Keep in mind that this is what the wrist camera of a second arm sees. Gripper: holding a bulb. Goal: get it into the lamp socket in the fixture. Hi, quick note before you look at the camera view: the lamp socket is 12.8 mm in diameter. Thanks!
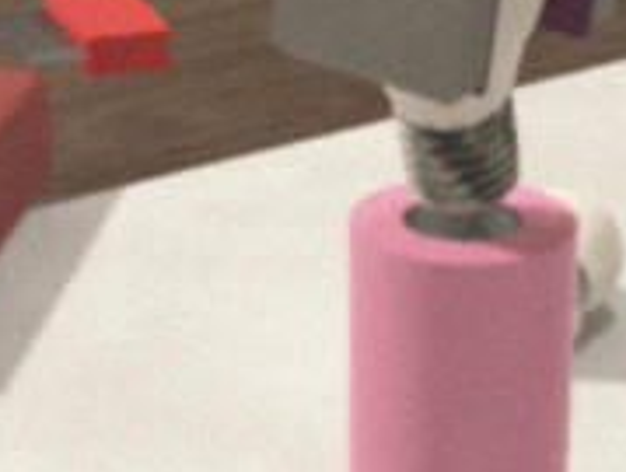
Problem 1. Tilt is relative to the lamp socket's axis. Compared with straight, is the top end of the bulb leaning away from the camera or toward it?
Toward

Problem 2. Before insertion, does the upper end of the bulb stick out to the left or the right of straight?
left

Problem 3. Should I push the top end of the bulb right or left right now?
Right
